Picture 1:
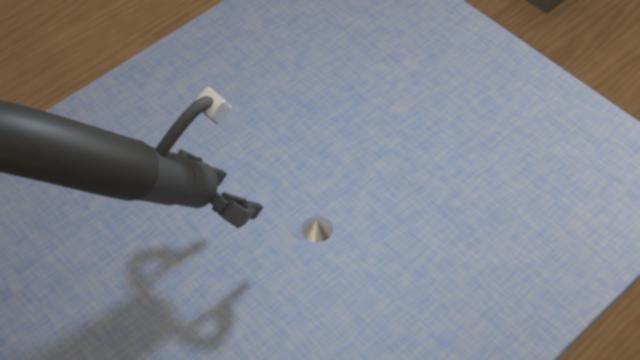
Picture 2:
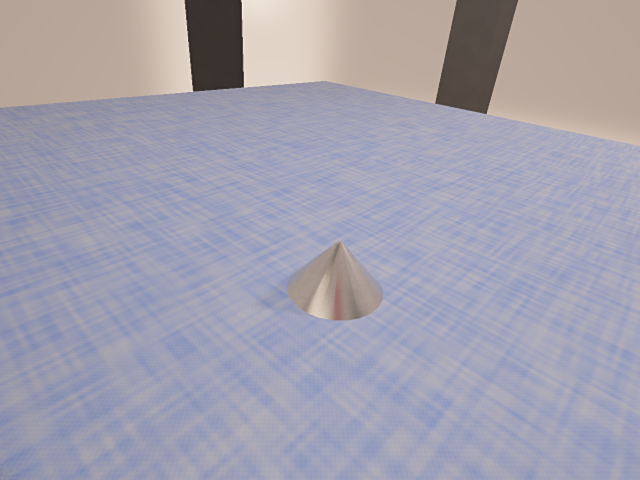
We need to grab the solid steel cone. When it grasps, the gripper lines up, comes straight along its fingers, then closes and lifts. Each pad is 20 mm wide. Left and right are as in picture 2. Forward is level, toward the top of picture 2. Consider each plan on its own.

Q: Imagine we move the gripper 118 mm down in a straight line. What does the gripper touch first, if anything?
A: Nothing

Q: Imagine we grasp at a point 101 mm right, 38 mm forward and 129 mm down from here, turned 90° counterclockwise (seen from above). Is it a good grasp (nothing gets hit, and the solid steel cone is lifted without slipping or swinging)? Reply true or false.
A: false
